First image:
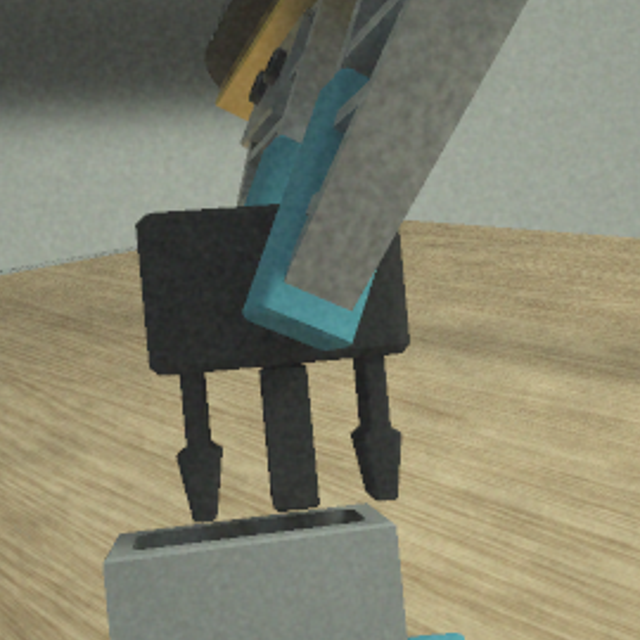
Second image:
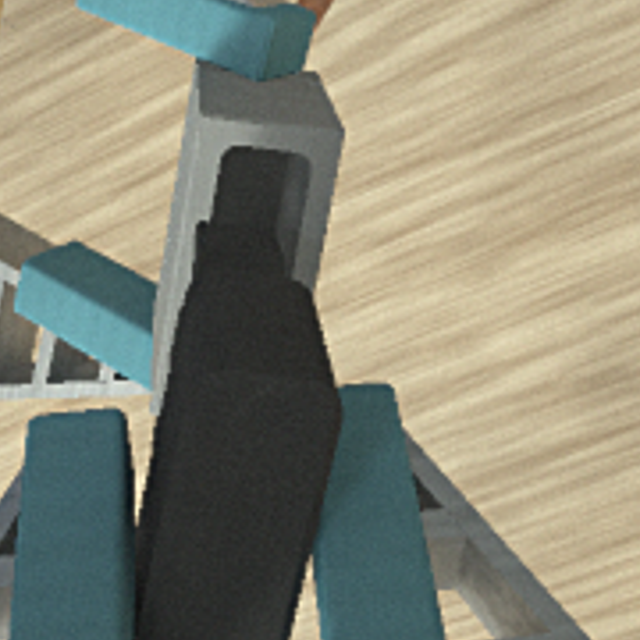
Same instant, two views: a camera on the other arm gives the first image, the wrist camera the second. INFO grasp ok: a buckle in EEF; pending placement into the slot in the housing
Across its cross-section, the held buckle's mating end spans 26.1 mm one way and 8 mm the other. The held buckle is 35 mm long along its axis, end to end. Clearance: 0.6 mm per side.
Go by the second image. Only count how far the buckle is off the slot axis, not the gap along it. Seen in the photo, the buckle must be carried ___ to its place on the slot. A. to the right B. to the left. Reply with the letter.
A

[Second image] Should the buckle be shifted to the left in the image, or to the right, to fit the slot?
It should be shifted to the right.
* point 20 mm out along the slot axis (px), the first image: [233, 363]

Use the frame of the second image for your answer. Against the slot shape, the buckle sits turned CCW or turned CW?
CW

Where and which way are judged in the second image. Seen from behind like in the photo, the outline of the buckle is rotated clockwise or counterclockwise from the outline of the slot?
clockwise
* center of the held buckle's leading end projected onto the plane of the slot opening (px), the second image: [212, 323]

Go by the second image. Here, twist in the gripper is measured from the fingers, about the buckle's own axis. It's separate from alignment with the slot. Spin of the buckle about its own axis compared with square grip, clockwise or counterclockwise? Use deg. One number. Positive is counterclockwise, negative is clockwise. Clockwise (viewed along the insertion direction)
-15
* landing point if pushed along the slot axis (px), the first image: [296, 526]
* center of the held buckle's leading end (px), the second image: [213, 335]
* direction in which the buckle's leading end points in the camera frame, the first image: [0.10, 1.00, 0.00]
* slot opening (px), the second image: [246, 276]
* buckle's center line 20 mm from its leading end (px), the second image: [221, 454]
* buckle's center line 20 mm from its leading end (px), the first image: [278, 337]
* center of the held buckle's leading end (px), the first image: [294, 505]
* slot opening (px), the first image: [249, 528]

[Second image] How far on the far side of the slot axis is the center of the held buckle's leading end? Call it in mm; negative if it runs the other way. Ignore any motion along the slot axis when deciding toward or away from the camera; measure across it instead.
5

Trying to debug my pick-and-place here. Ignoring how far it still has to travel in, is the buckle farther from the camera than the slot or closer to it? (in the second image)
Farther
